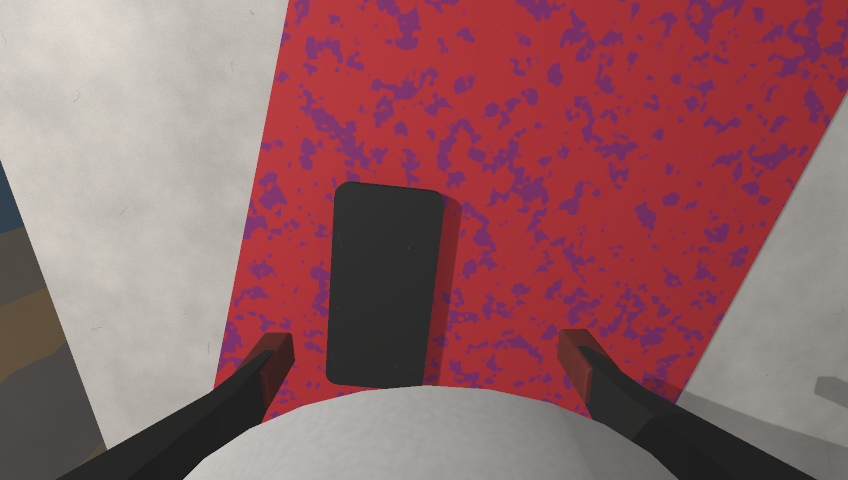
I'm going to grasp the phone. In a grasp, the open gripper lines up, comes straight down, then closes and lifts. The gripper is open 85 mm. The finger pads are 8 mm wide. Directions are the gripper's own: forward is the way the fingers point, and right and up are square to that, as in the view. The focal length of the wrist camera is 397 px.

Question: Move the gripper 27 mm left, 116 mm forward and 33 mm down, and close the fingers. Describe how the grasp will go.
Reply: The fingers miss it, and close on air.
